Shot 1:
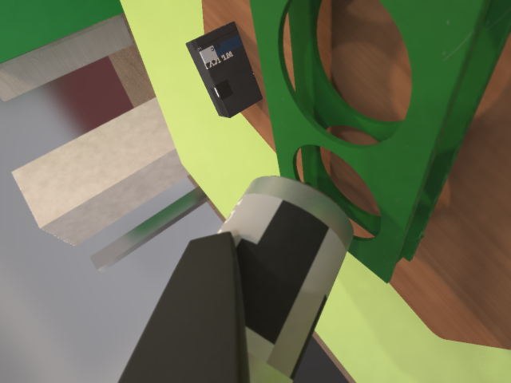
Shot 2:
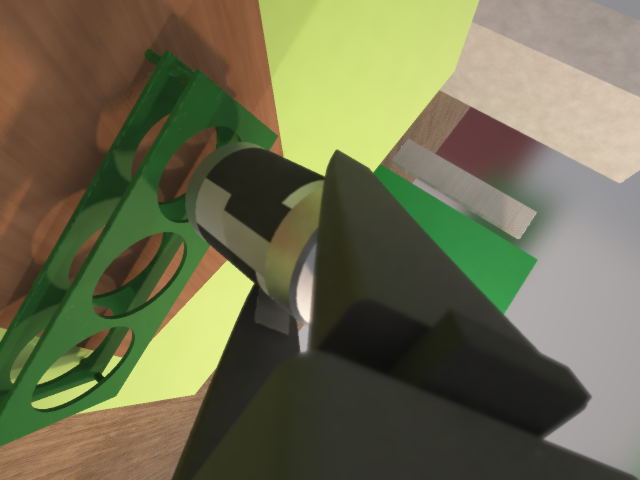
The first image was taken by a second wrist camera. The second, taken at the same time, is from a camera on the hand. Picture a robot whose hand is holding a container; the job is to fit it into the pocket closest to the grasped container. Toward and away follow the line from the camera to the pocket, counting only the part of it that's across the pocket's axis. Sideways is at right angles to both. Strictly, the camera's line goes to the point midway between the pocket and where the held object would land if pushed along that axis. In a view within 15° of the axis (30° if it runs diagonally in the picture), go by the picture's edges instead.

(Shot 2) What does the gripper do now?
Swing the container's back end 22 degrees to the far side, pivoting on its leading end. Move the container 2 mm toward the bottom of the picture and 5 mm to the near side. Then slide it straight in.
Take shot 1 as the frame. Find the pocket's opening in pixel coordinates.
[331, 194]
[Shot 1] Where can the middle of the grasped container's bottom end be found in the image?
[299, 210]
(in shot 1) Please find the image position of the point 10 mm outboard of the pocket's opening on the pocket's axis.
[317, 205]
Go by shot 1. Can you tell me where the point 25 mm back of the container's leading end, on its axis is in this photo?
[277, 252]
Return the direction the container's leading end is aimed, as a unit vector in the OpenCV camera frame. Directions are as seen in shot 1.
[0.49, -0.76, 0.43]
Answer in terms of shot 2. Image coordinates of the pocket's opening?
[204, 177]
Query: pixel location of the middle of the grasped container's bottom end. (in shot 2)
[234, 194]
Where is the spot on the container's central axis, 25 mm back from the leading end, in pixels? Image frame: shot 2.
[261, 211]
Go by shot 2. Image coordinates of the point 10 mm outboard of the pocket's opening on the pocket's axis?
[217, 186]
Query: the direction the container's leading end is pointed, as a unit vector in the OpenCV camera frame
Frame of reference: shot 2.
[-0.68, -0.42, 0.60]
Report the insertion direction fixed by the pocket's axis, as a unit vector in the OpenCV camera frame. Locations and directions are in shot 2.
[-0.79, -0.56, 0.26]
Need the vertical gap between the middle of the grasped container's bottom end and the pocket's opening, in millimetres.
18
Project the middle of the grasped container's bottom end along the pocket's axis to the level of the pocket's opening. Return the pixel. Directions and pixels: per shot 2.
[210, 177]
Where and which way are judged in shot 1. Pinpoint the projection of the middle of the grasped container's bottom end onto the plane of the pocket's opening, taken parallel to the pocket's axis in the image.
[324, 191]
